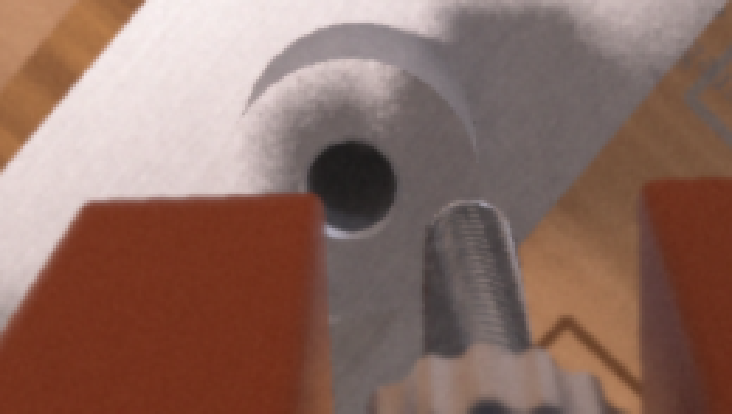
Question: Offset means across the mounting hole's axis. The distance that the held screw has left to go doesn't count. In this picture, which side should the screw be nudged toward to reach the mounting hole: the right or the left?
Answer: It should be nudged toward the left.
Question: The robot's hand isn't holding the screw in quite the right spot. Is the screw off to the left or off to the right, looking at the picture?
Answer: It's off to the right.
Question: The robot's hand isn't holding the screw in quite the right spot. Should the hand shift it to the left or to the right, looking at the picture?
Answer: It should shift it to the left.
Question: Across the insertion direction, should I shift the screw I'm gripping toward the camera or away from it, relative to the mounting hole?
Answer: I should shift it away from the camera.
